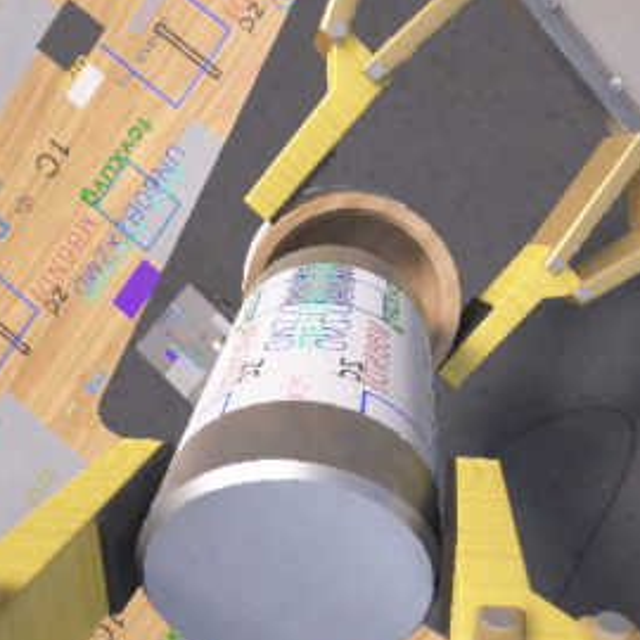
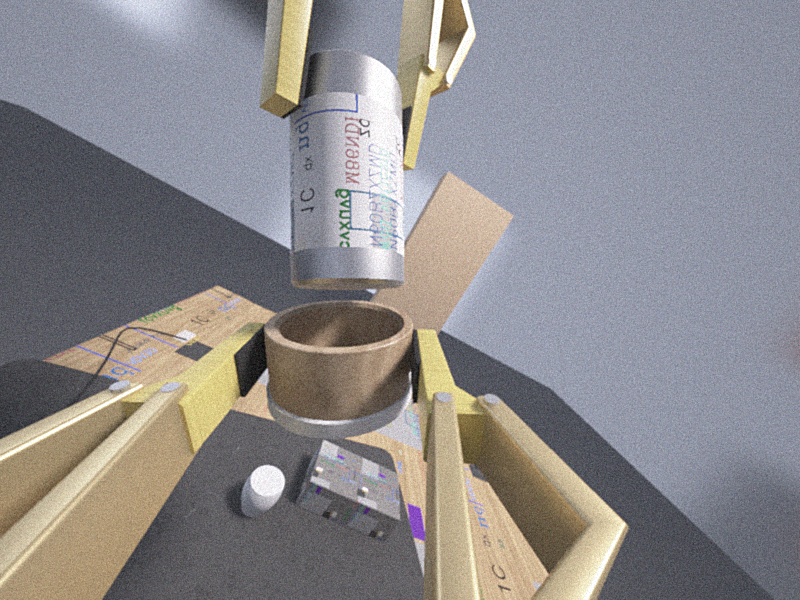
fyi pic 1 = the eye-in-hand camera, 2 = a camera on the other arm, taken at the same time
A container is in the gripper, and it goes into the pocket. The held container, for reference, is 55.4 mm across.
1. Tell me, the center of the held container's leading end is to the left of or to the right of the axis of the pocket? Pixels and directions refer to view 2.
Right
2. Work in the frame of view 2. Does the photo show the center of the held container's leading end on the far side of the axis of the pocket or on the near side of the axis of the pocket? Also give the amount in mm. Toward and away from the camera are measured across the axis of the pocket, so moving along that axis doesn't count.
7.6 mm to the far side
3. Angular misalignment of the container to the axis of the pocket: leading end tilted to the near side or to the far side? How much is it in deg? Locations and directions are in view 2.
18° to the near side
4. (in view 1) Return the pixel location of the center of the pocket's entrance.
(356, 306)
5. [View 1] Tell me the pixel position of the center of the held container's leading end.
(337, 331)
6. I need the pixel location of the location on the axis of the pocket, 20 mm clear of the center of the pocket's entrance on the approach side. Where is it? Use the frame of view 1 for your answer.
(362, 319)
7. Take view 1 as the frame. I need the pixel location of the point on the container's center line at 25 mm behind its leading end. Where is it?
(329, 374)
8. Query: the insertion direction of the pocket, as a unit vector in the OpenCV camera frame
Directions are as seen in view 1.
[-0.23, -0.32, 0.92]
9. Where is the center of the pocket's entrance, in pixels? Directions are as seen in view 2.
(342, 320)
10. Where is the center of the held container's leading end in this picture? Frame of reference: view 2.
(349, 287)
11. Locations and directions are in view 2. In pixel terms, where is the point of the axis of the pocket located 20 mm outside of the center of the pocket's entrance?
(341, 280)
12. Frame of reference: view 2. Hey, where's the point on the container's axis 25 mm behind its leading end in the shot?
(349, 237)
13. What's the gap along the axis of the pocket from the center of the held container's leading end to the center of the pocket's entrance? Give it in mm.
14.8 mm
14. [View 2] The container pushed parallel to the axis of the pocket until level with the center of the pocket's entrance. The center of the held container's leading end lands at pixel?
(349, 314)
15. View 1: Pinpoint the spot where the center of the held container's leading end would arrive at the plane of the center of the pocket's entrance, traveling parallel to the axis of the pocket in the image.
(333, 320)
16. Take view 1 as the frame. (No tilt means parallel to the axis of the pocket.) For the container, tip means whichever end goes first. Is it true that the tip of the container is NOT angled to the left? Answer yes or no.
yes
